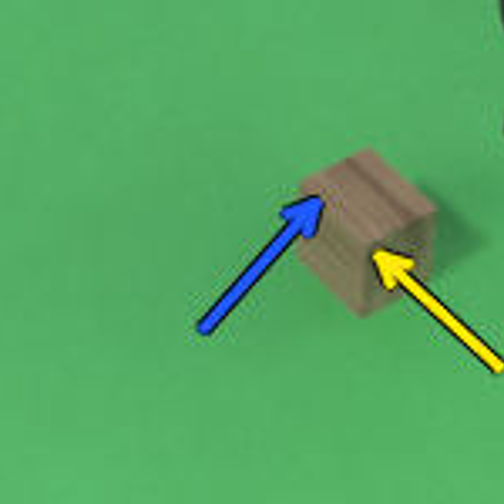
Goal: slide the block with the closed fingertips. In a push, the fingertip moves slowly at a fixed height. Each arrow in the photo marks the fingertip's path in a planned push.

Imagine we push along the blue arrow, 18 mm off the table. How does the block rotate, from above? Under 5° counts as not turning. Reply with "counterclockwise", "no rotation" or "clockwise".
clockwise
